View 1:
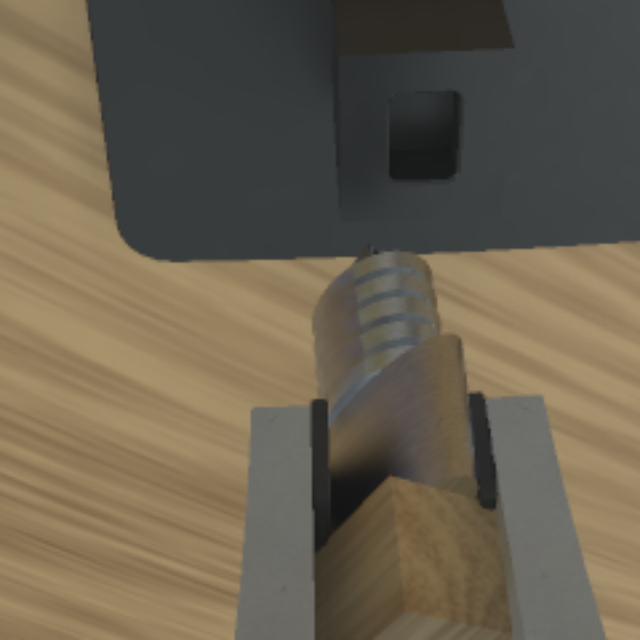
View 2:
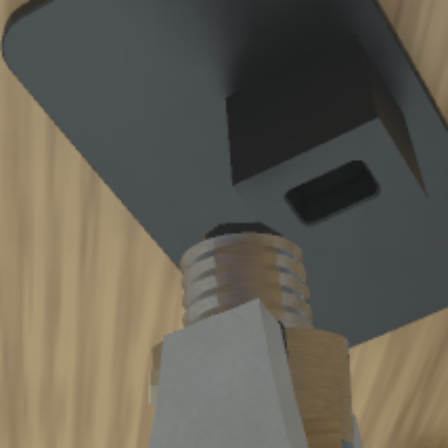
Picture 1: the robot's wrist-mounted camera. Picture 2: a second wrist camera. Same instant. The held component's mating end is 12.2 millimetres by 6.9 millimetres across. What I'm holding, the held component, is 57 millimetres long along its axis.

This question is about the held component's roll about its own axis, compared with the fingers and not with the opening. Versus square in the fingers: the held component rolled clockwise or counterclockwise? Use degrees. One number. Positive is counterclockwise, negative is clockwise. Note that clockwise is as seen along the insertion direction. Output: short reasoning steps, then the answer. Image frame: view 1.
Across its tip, its midline runs from [353, 262] to [380, 272]
Square in the fingers, that would run from [351, 268] to [382, 266]
So it's rolled about 30° clockwise
=> -30
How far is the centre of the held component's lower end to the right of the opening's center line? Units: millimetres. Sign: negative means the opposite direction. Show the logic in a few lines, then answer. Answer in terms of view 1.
Tip at [366, 267], opening at [424, 139]
Gap along the axis ≈ 7.7 mm
Pushed straight in, it lands at [363, 226]
Its miss has a component of 70.0 px left
Scale that way ≈ 7.96 px/mm
Offset = 70.0 / 7.96 = 8.8 mm
=> -8.8
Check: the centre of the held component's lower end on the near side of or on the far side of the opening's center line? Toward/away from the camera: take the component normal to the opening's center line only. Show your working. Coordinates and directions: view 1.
View 1: tip at [366, 267], opening at [424, 139]
View 2: tip at [239, 231], opening at [332, 193]
Let g be the gap along the axis, d the offset away from view 1's camera, and s the offset to the right in view 1
s ≈ -8.8 mm
In view 1 it looks 14.6 mm out along the axis: 0.63 g + 0.78 d + 0.03 s = 14.6
In view 2 it looks -15.5 mm across the axis (right is positive): -0.91 d + 0.4 s = -15.5
Solving: g = 7.3 mm, d = 13.2 mm
=> far side
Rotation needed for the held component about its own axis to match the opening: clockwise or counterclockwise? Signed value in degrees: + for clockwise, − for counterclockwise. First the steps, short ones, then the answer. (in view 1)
Across its tip, its midline runs from [353, 262] to [380, 272]
Matched to the opening, that would run from [351, 268] to [382, 266]
So it's rolled about 30° clockwise
=> -30
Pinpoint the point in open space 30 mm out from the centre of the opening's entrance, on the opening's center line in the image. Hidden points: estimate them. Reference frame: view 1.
[449, 316]
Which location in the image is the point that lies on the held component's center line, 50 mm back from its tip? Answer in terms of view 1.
[409, 611]
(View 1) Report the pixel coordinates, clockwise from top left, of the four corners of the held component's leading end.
[367, 244], [394, 254], [366, 289], [339, 280]
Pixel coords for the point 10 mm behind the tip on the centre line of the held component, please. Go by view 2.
[243, 278]
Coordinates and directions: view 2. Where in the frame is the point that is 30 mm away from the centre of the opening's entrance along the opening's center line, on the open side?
[357, 331]
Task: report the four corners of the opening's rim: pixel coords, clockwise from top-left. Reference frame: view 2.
[283, 194], [359, 159], [381, 193], [306, 226]
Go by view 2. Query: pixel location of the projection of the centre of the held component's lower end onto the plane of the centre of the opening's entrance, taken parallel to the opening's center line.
[236, 199]
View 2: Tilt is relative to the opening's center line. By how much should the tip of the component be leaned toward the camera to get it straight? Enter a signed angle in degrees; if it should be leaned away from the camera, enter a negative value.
-2°
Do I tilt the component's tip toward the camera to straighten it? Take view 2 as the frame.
No.
